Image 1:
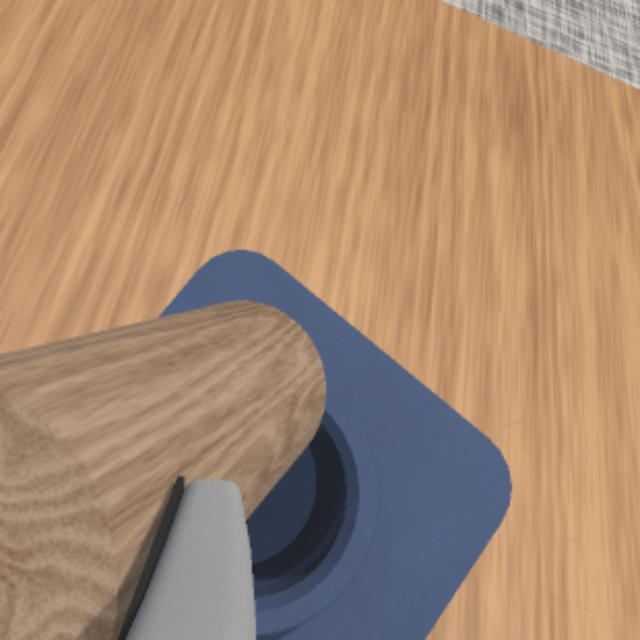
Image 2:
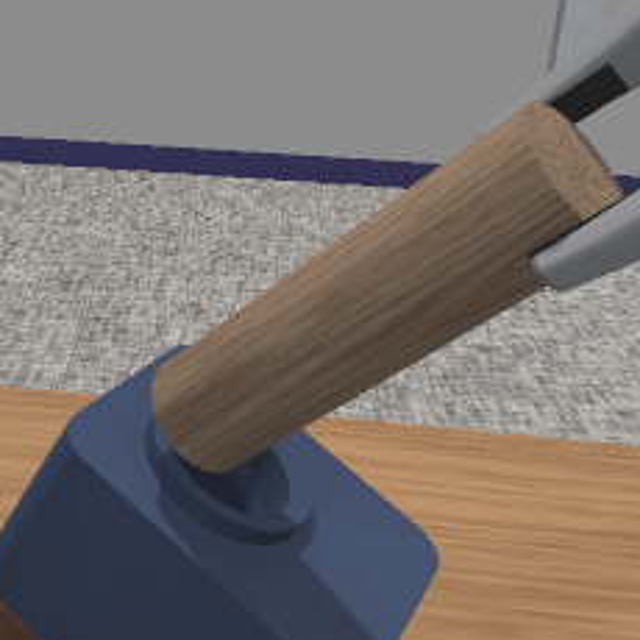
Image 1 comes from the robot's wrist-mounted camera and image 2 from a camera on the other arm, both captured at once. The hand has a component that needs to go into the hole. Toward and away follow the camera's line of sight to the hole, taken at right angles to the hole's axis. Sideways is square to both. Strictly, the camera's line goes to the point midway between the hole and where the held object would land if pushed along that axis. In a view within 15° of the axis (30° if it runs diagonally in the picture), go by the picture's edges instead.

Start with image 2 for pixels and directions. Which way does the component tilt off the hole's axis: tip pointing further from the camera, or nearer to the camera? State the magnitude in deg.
further, 8 degrees
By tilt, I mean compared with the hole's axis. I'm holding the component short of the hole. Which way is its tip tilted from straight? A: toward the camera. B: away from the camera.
B
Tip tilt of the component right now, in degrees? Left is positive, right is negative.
+16°
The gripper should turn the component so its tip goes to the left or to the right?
So the tip goes to the right.
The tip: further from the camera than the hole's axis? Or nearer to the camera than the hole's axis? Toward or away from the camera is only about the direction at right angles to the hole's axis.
nearer
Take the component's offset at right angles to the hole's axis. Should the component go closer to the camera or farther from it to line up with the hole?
Farther
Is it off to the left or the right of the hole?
left
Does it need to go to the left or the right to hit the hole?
right
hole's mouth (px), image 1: [253, 492]
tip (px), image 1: [240, 388]
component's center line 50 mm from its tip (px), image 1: [153, 442]
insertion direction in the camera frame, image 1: [-0.13, 0.32, 0.94]
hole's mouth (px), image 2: [235, 457]
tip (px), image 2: [200, 414]
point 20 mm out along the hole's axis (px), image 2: [276, 403]
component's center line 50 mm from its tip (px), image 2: [350, 317]
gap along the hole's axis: 12.1 mm
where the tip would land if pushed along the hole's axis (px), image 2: [176, 447]
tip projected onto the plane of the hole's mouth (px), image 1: [237, 391]
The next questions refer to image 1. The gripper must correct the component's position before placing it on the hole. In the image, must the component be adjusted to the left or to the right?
To the right
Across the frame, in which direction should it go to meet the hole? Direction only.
right
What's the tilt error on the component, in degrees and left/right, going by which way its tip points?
15° right
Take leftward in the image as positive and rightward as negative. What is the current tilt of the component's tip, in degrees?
-15°
